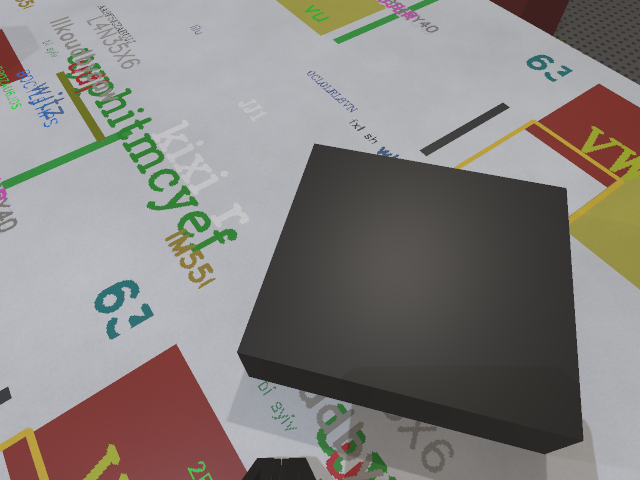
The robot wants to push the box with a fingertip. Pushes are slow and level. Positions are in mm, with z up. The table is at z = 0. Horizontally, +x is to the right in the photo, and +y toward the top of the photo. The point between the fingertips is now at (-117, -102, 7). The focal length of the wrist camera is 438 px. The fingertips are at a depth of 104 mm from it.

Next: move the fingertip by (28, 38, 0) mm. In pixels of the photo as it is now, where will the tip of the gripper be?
(386, 316)

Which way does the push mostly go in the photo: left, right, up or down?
up

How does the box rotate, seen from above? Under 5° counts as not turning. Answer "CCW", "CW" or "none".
none

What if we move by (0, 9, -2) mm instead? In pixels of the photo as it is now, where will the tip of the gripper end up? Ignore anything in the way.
(284, 427)

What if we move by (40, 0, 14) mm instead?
(465, 458)
